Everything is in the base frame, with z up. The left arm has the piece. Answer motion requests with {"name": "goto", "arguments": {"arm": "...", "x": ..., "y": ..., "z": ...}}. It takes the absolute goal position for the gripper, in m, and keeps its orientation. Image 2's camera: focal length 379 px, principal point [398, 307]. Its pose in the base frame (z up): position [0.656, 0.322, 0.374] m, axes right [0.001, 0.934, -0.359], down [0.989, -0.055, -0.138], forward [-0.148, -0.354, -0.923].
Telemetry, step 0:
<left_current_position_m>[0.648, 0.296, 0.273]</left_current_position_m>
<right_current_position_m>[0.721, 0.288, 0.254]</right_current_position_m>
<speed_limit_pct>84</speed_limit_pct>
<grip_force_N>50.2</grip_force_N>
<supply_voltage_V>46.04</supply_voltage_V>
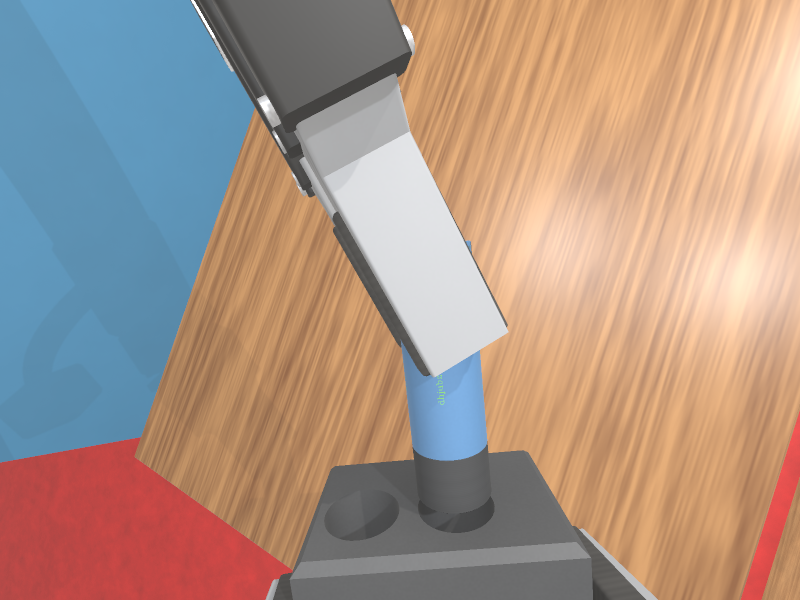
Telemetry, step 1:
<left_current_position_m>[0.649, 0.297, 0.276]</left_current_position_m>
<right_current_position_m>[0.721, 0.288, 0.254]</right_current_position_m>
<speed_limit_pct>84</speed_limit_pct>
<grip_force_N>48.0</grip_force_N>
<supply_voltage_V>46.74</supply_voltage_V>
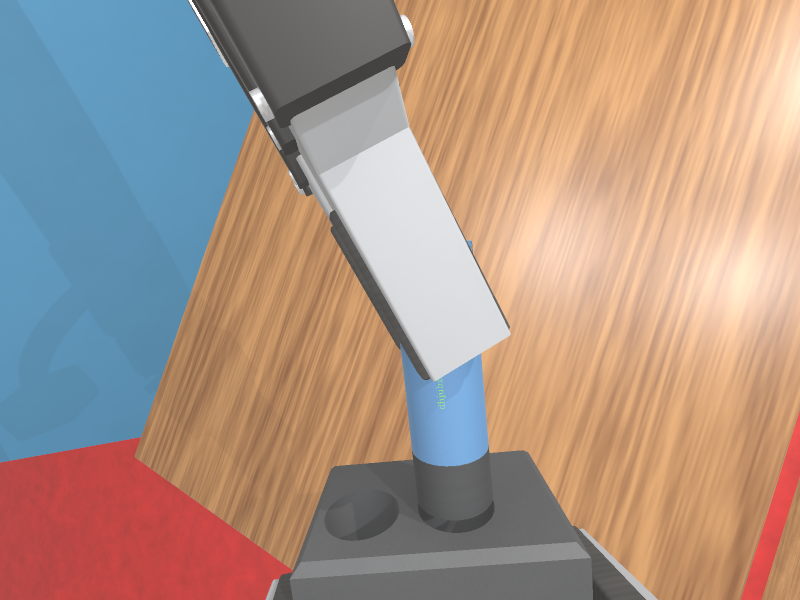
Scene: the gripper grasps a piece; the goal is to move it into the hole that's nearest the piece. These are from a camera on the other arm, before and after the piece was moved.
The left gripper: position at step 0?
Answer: [0.648, 0.296, 0.273]

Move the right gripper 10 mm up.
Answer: {"name": "goto", "arguments": {"arm": "right", "x": 0.721, "y": 0.288, "z": 0.264}}
